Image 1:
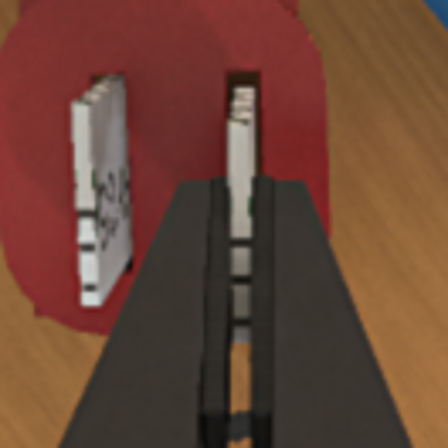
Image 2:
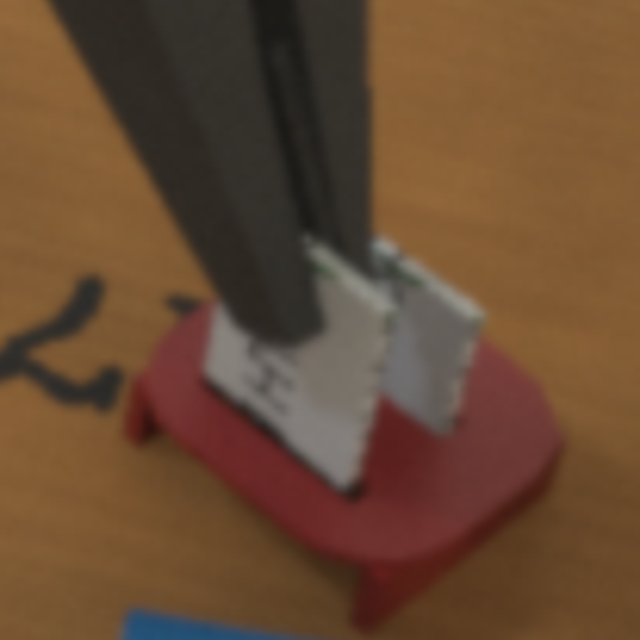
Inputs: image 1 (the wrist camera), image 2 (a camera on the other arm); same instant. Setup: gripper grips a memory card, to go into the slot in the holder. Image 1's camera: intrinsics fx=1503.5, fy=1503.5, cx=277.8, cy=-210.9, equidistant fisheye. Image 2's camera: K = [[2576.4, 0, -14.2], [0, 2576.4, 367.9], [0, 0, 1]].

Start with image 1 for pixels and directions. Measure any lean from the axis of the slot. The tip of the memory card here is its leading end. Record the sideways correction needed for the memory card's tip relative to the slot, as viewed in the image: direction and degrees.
Right, 3°
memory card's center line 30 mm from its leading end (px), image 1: (241, 231)
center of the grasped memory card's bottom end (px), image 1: (246, 181)
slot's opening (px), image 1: (245, 173)
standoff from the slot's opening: 0.4 mm
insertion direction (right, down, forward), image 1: [0.05, 0.06, 1.00]
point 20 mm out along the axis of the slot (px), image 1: (233, 207)
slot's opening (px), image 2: (284, 433)
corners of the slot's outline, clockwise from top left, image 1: (225, 72), (258, 71), (265, 272), (233, 272)
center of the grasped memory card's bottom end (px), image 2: (279, 426)
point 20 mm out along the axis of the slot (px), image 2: (311, 320)
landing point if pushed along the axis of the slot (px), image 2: (278, 429)
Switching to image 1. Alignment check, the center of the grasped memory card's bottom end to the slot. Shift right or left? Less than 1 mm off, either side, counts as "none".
none
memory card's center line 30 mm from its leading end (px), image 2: (313, 261)
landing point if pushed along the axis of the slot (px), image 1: (246, 180)
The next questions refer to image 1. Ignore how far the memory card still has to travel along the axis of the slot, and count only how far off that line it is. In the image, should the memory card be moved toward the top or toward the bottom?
Top
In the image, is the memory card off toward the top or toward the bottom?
Bottom
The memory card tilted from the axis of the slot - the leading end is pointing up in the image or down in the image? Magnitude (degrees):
down, 1 degree
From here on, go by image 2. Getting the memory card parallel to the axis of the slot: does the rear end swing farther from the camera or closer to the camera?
farther
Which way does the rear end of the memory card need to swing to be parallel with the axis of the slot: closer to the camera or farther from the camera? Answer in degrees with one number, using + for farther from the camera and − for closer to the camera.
+3
